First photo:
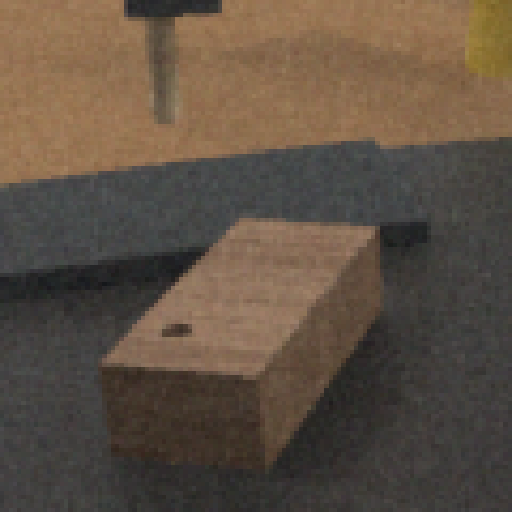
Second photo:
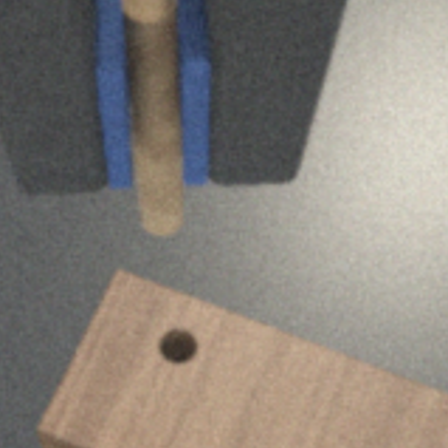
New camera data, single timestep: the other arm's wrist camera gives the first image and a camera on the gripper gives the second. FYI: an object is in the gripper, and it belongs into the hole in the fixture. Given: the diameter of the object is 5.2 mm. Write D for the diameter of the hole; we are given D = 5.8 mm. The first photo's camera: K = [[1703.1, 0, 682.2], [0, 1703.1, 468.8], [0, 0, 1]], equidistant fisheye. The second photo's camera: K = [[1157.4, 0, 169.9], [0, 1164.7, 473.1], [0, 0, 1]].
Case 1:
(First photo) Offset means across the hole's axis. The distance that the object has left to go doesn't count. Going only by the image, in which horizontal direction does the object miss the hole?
Rightward

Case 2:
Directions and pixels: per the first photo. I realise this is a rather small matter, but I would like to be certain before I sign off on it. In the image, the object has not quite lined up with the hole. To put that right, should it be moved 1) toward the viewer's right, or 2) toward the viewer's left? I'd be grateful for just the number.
2

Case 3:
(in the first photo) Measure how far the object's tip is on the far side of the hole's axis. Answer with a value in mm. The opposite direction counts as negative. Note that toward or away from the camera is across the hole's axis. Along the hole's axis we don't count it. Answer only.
-2

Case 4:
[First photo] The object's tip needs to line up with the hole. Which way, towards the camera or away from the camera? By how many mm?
Away, 2 mm

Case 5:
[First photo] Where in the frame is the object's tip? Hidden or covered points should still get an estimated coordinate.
(166, 119)

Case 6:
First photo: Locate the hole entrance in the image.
(176, 330)

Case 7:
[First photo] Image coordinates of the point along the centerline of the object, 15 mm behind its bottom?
(160, 32)

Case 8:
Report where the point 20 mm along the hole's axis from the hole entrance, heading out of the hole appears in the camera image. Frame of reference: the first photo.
(165, 224)

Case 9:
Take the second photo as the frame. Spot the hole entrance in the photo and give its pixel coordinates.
(178, 346)

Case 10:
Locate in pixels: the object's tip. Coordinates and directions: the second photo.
(162, 217)

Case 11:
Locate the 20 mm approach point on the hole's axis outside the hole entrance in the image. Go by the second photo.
(176, 281)

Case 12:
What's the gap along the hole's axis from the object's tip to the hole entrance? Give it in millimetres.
39 mm

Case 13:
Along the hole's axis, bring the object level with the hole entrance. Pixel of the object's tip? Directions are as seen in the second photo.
(168, 357)

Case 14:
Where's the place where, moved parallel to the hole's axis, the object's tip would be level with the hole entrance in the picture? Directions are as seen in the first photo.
(187, 332)
